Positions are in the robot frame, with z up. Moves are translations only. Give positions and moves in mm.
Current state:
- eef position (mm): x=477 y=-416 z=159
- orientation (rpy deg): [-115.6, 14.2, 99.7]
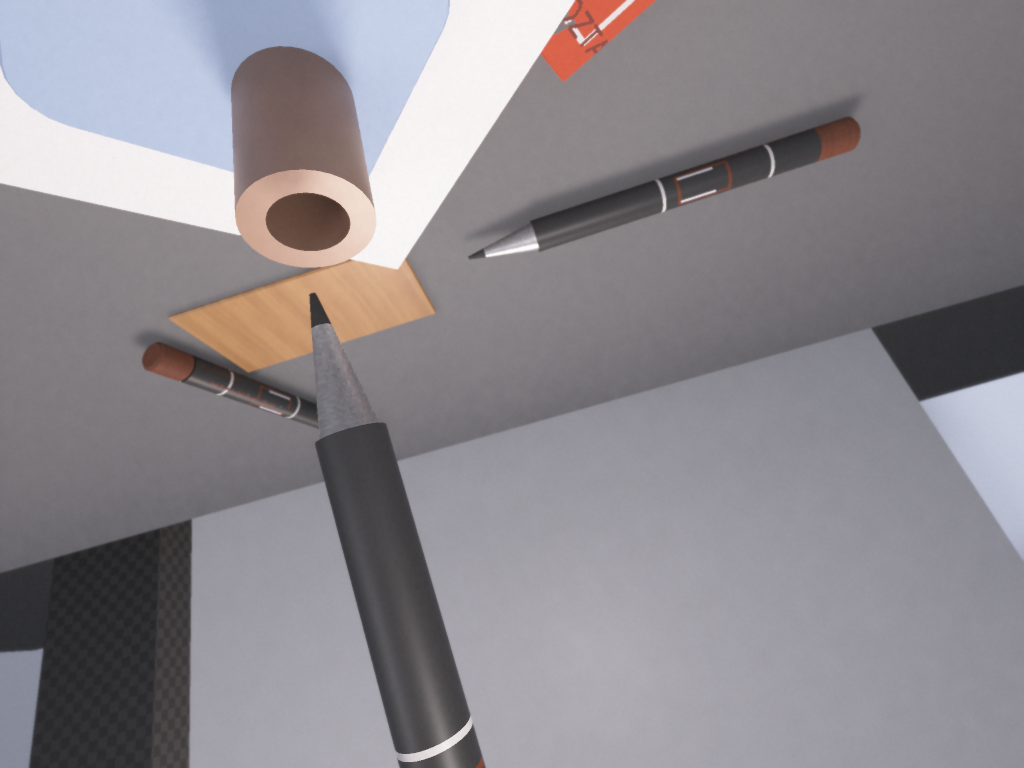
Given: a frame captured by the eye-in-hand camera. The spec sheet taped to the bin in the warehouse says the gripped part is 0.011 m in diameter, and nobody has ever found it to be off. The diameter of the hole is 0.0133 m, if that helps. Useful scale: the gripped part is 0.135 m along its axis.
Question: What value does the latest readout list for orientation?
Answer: [-115.6, 14.2, 99.7]
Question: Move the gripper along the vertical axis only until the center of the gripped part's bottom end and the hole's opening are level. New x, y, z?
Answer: x=477 y=-416 z=147
